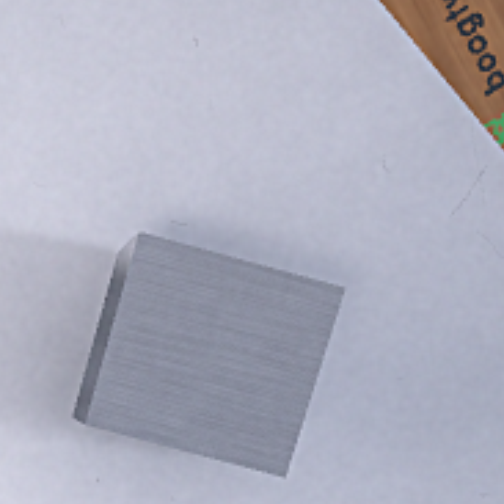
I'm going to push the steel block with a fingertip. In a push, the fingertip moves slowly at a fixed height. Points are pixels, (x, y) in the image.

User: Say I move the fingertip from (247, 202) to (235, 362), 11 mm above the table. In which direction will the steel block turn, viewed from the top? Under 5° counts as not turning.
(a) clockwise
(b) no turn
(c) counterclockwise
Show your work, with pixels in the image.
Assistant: In the image, it goes mostly down.
The center of mass is at (197, 358). Projected to the push's height, it's at (190, 358).
The push's line passes right of the center of mass.
Pushing down, right of the center of mass, turns it clockwise.
Answer: a
